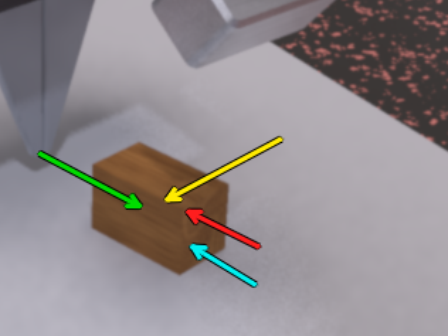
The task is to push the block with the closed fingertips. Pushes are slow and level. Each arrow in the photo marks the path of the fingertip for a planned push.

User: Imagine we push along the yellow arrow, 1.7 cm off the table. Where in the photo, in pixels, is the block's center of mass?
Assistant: (158, 206)

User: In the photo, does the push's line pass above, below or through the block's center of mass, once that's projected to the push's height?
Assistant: Below it

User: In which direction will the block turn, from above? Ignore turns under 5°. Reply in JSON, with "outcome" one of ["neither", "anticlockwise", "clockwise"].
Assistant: {"outcome": "clockwise"}
